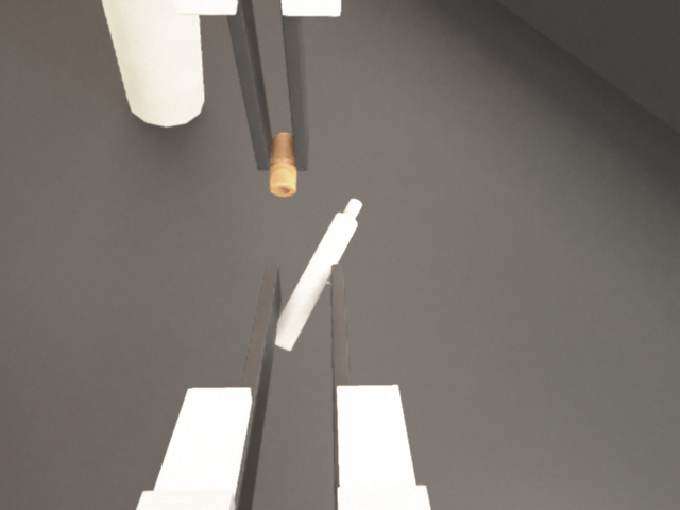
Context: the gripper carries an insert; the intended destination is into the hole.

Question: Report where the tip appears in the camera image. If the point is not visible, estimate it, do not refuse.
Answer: (356, 202)
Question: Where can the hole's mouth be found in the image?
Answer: (282, 190)
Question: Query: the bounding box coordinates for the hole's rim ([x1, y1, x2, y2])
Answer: [275, 187, 289, 194]
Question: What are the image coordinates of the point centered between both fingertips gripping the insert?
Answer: (305, 281)
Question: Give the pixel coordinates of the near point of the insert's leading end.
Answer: (356, 199)
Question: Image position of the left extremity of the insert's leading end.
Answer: (350, 199)
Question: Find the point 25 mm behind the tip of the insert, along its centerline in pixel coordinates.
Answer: (327, 255)
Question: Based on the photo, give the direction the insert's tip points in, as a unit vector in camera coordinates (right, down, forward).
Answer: [0.45, -0.84, 0.31]
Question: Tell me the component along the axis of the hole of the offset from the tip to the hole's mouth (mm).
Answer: 2
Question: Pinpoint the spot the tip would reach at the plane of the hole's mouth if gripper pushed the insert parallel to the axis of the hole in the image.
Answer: (356, 198)
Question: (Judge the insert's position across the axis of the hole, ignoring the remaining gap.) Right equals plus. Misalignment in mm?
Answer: 29 mm
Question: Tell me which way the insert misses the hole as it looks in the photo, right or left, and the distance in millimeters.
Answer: Right, 29 millimeters
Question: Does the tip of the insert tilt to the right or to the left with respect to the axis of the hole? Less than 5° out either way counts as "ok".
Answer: right
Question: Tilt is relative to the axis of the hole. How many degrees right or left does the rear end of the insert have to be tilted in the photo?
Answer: 27° right.
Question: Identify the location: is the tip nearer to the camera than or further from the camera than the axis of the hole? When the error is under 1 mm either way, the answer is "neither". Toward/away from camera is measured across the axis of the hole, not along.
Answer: further
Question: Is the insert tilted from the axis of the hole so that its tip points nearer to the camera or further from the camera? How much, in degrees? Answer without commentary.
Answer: 2° nearer
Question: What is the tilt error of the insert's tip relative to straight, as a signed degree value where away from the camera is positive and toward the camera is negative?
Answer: -2°
